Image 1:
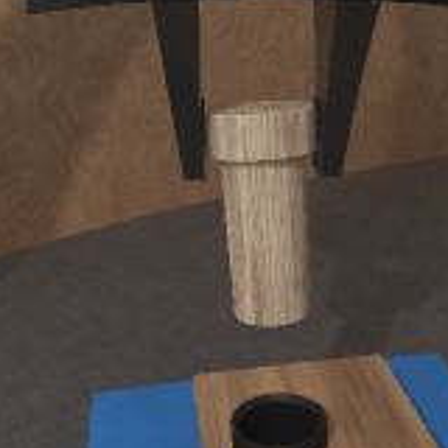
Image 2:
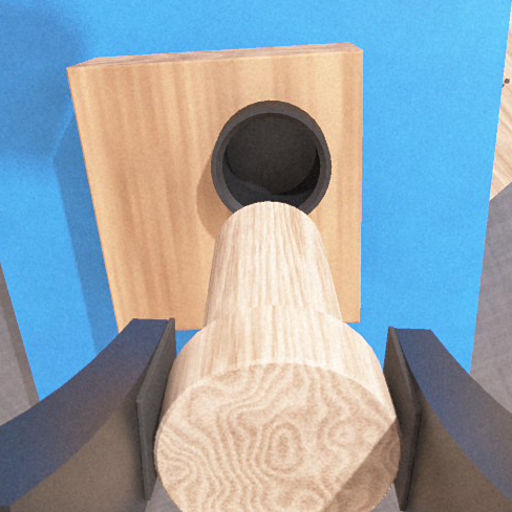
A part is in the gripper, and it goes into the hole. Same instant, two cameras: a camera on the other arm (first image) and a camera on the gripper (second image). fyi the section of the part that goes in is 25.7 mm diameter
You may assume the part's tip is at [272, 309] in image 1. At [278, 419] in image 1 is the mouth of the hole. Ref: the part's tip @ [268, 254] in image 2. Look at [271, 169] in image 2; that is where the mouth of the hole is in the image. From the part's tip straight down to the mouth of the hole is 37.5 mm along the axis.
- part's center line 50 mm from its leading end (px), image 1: [263, 162]
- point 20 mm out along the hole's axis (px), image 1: [277, 369]
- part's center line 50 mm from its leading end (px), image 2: [275, 382]
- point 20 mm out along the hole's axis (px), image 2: [270, 190]
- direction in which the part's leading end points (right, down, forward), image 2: [-0.03, -0.48, 0.87]
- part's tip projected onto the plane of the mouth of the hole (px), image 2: [270, 204]
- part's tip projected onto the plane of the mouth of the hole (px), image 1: [276, 403]
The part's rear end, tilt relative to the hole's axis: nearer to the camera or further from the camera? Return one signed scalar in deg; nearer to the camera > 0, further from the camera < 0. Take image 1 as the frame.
-2
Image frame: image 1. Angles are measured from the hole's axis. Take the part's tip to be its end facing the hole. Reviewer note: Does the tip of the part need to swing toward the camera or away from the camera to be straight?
The tip needs to swing 2° away from the camera.
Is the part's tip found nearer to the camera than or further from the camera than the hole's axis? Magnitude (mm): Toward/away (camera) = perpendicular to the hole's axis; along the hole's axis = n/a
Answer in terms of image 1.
further, 10.2 mm
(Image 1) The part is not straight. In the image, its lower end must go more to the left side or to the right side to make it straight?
left
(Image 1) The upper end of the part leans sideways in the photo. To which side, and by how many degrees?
Left, 2°
